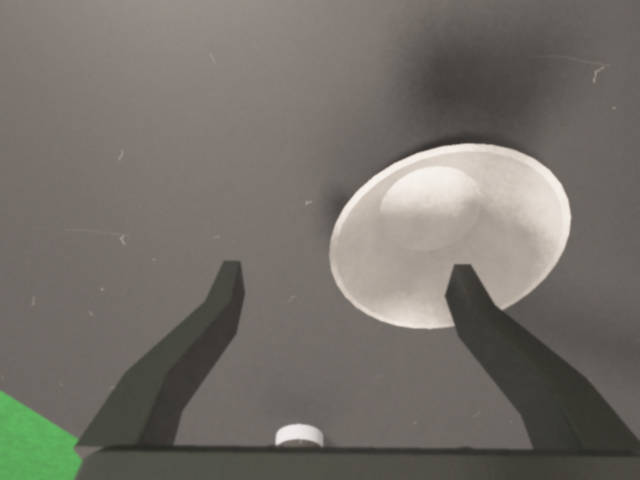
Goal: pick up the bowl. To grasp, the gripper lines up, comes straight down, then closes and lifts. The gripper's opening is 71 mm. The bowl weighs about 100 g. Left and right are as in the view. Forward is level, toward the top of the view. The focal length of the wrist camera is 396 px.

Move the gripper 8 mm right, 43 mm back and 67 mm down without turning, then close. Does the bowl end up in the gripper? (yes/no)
no

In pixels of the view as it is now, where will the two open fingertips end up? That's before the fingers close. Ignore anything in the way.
(285, 250) and (416, 252)

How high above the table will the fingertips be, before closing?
48 mm
